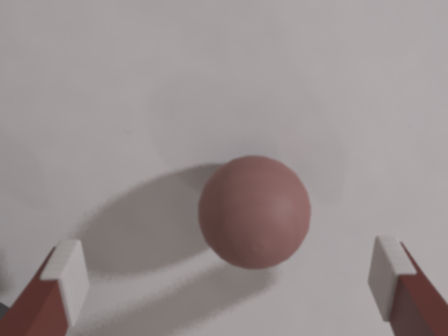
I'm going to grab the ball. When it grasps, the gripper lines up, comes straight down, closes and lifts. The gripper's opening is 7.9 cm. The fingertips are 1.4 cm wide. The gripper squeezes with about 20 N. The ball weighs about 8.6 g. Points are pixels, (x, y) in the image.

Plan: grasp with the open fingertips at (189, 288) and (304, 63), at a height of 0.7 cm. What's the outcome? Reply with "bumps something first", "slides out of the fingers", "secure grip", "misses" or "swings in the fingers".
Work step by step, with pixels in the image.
Way in: clear.
The fingers overlap it by 2.3 cm from their tips.
Width at the pads: 2.9 cm
Once gripped, the pads press on it head-on.
Weight: about 8.6 g
Center of mass: (254, 211), 0.4 cm horizontally from the middle of where it's gripped
The pads can hold that.
Answer: secure grip
